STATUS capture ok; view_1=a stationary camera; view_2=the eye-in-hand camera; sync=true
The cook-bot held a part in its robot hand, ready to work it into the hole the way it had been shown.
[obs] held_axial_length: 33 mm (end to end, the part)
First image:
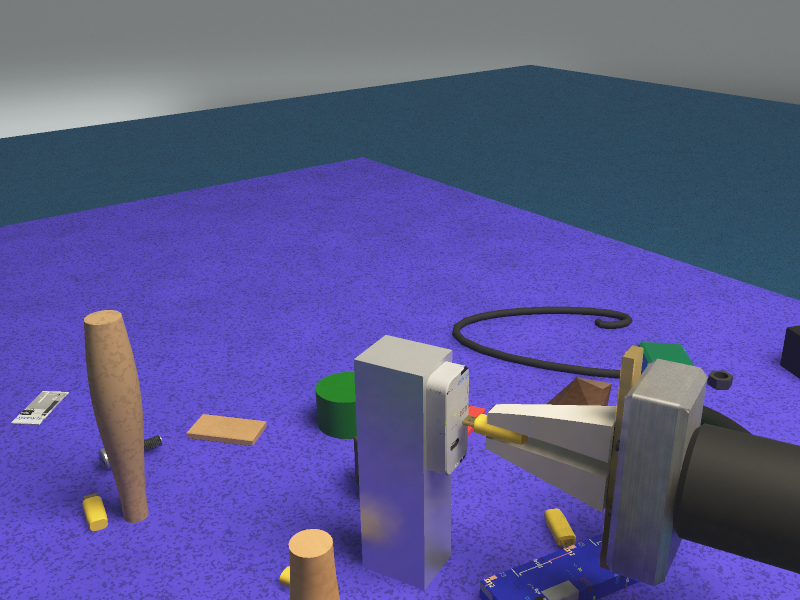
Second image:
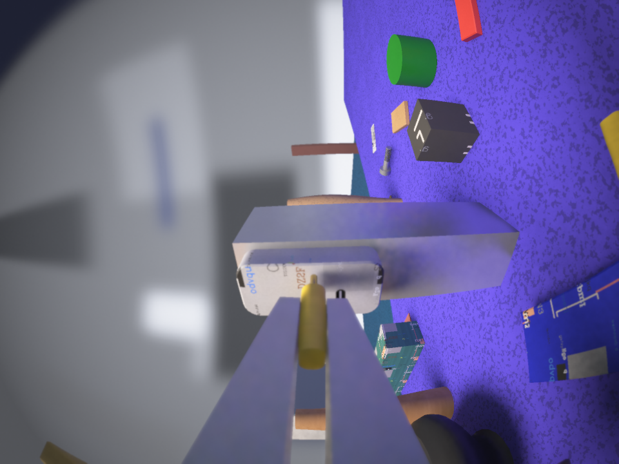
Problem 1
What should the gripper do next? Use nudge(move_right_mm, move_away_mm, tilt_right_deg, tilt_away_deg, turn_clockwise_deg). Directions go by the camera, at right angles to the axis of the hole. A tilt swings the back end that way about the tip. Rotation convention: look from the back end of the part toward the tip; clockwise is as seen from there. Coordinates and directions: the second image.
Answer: nudge(9.7, 9.5, 0, 0, -4)
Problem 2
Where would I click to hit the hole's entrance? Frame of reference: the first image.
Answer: (454, 444)
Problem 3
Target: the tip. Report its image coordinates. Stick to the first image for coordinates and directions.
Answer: (465, 419)
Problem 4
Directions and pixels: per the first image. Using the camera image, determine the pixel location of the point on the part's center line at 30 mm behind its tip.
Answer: (520, 434)
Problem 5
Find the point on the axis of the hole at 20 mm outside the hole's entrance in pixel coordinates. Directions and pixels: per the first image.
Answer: (491, 454)
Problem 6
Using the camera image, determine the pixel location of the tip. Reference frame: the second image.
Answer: (313, 283)
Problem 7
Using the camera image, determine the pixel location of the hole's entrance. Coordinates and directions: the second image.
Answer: (340, 298)
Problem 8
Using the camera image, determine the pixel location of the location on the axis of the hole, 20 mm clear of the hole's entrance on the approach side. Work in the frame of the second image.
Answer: (344, 339)
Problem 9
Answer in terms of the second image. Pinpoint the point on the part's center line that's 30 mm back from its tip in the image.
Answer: (312, 351)
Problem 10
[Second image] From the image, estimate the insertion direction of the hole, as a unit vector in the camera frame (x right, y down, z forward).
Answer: [0.03, -0.45, 0.89]
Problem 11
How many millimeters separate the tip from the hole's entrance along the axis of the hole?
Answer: 1.3 mm
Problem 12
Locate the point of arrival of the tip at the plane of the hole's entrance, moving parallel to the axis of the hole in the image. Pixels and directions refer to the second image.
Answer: (313, 280)
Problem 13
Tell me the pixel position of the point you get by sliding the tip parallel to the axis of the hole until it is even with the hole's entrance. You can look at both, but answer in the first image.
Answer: (462, 418)
